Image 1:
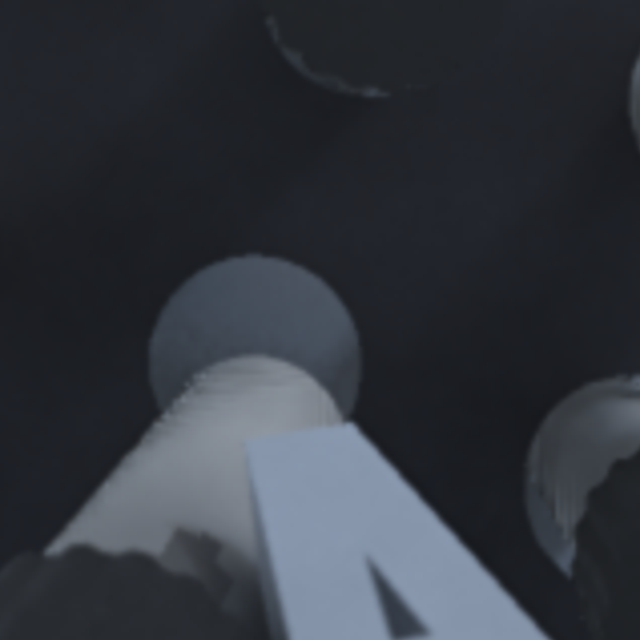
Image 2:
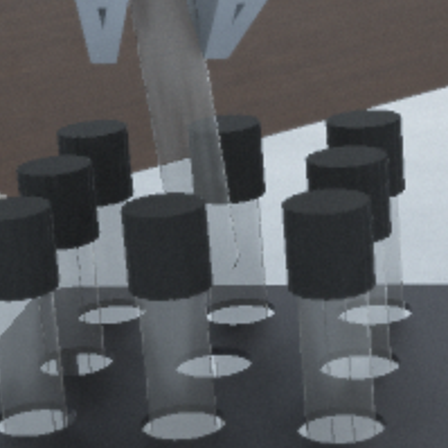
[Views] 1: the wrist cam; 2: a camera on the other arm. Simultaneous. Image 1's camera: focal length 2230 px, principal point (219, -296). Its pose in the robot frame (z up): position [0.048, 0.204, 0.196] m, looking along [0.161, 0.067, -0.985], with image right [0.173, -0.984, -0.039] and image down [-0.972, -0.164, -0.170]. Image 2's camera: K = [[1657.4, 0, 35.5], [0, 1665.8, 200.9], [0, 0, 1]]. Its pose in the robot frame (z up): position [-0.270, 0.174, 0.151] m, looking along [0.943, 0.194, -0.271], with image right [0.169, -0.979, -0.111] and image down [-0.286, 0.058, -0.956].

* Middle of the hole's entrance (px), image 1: (254, 365)
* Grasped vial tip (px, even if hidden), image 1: (256, 450)
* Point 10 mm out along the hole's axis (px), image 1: (251, 383)
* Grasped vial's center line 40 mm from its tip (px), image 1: (159, 625)
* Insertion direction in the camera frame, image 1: [0.04, 0.17, 0.98]
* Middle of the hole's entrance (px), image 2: (213, 361)
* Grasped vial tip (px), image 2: (209, 266)
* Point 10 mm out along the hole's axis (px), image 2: (209, 312)
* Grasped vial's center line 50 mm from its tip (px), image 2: (163, 6)
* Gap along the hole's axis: 20.2 mm
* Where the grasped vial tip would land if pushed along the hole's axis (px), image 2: (218, 366)
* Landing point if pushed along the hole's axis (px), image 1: (262, 405)
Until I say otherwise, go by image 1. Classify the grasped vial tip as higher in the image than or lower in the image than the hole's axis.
Lower
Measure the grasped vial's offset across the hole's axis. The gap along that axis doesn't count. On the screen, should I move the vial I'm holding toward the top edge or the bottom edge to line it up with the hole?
top
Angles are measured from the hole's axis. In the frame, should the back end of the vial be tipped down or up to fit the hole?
up
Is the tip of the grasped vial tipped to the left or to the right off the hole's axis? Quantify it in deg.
Right, 5°
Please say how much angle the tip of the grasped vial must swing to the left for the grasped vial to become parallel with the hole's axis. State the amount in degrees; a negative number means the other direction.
5
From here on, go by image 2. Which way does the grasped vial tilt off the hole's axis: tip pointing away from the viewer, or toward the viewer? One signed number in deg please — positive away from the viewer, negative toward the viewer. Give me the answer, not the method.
2
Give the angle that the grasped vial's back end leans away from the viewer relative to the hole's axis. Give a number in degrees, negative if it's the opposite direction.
-2
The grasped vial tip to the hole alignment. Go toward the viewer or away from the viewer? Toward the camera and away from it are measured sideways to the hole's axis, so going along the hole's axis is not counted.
Away
